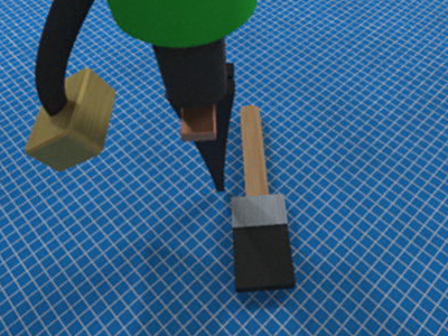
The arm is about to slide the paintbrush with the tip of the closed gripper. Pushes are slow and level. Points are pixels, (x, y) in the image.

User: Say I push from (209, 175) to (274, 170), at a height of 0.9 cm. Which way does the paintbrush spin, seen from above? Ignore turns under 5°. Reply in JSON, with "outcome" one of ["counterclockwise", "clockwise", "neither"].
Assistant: {"outcome": "clockwise"}
